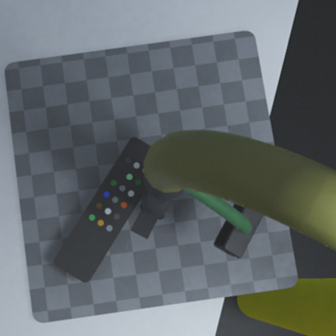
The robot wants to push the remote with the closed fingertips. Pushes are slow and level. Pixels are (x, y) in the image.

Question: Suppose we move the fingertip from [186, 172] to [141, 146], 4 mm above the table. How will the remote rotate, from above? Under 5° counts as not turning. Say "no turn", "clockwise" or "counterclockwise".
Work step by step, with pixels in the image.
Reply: In the image, it goes mostly left.
The center of mass is at [110, 209].
The push's line passes above the center of mass.
Pushing left, above the center of mass, turns it counterclockwise.
Answer: counterclockwise
